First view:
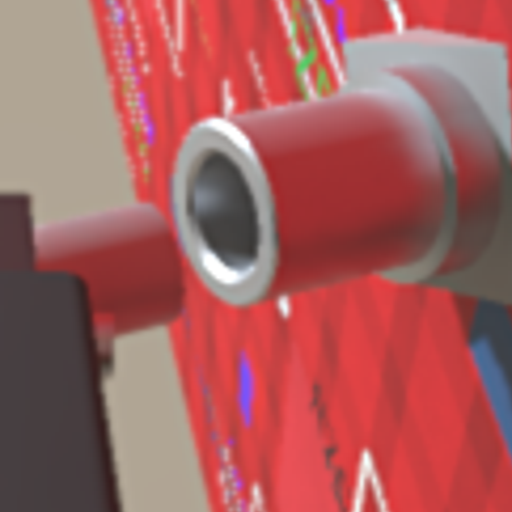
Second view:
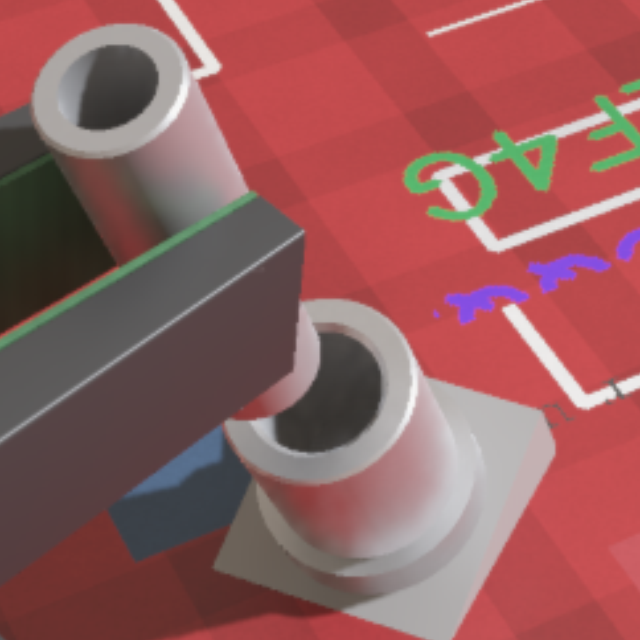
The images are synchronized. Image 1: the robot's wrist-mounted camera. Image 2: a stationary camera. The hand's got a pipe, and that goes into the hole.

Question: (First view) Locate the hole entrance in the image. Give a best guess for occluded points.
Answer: x=221, y=215
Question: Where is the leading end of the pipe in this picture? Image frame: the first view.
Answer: x=155, y=263
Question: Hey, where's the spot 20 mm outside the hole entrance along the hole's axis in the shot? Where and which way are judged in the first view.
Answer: x=56, y=252
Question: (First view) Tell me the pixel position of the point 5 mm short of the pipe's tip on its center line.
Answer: x=112, y=273
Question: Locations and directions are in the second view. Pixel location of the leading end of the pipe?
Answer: x=254, y=360
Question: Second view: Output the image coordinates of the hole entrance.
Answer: x=316, y=388
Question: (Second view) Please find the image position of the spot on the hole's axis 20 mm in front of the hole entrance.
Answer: x=263, y=301
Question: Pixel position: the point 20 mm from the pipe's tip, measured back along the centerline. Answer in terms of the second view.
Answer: x=196, y=252
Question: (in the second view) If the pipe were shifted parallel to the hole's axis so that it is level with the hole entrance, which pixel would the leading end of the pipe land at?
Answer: x=280, y=400
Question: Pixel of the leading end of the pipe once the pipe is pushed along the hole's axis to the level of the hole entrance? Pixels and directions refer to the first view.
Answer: x=235, y=244
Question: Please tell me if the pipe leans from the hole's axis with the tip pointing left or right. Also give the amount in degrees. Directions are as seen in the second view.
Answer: 0°
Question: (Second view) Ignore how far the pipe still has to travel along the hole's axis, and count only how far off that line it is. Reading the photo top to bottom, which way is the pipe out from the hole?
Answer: Toward the bottom
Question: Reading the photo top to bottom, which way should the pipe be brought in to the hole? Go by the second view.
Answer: Toward the top
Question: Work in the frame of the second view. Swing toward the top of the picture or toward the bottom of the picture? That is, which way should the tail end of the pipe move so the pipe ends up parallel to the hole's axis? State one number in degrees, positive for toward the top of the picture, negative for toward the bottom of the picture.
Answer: -4
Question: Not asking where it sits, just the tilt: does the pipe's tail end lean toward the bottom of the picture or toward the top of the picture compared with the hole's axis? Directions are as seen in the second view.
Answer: up
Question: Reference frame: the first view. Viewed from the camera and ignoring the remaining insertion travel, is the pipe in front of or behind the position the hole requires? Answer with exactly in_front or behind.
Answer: in_front
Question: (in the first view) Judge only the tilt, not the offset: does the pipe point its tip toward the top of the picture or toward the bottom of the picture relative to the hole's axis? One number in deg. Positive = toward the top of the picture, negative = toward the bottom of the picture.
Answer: 0
